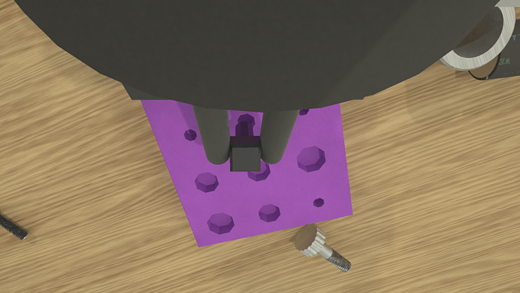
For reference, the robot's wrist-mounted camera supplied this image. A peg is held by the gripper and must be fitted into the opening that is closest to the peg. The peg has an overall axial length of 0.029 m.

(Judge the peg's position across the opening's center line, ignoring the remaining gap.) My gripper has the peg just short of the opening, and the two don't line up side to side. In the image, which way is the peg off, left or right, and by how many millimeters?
Left, 1.1 mm

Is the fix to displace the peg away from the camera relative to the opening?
Yes

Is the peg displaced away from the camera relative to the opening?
No

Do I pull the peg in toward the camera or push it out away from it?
Push it out away from the camera, 1.7 mm.
